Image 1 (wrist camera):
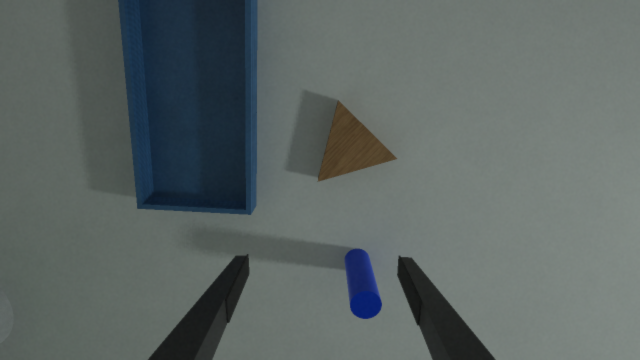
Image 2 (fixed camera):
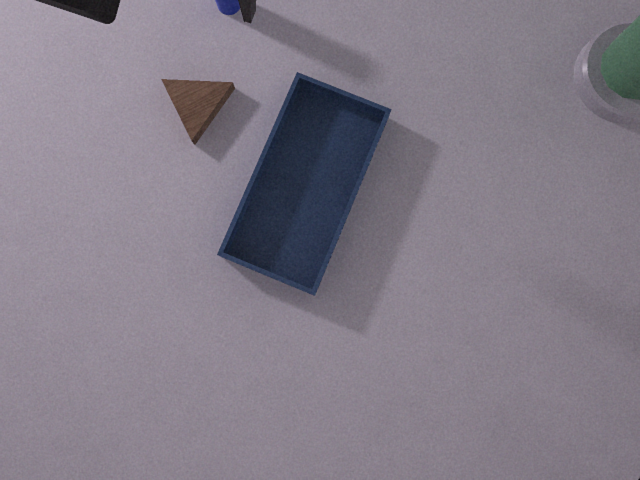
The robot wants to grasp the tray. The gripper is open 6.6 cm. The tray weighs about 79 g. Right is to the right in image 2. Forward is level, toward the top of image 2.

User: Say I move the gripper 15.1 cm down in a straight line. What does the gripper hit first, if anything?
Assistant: The table
